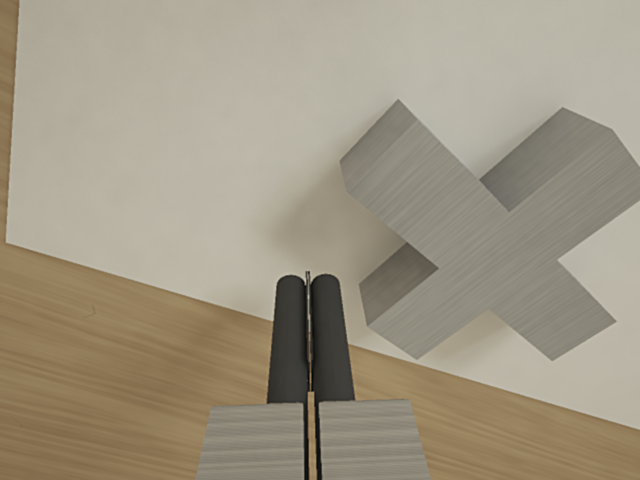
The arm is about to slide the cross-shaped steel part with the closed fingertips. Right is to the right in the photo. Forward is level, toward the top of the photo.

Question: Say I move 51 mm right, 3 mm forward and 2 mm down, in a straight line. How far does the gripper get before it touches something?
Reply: About 19 mm
